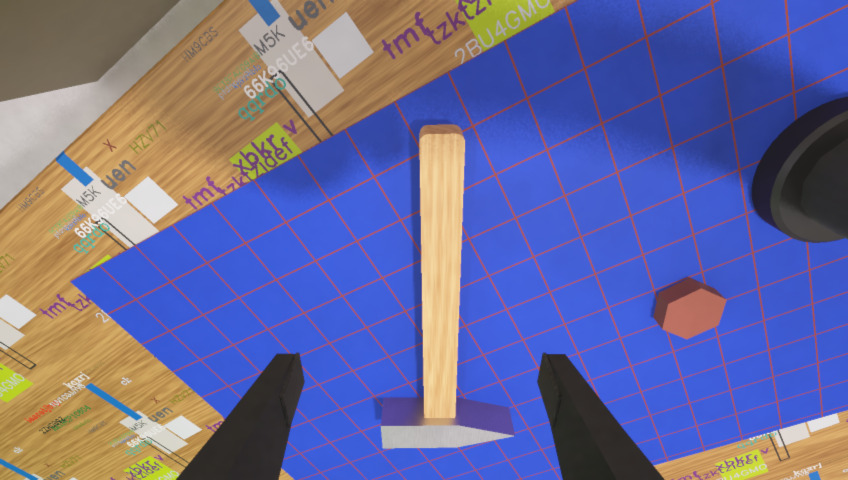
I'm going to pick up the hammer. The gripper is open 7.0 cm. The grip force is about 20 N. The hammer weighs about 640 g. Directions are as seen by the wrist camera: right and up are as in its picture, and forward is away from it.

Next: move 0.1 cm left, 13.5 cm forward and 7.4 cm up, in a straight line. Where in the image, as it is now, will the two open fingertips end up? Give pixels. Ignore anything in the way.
[365, 180] and [477, 181]

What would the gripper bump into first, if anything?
Nothing
